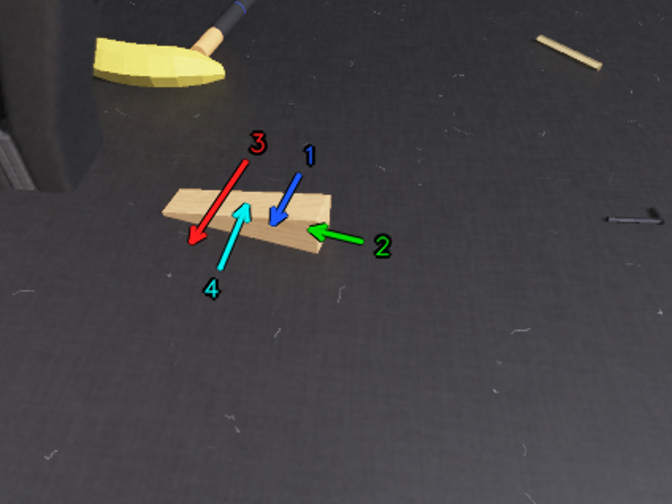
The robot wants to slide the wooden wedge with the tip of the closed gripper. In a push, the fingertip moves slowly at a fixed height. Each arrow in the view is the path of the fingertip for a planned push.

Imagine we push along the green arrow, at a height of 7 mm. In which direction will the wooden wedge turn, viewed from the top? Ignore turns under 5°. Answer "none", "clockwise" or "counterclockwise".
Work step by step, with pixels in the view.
The push goes from (361, 241) to (311, 229).
In the view, it goes mostly left.
The center of mass is at (264, 215).
The push's line passes through the center of mass.
Pushing left, through the center of mass, slides it with almost no turn.
Answer: none
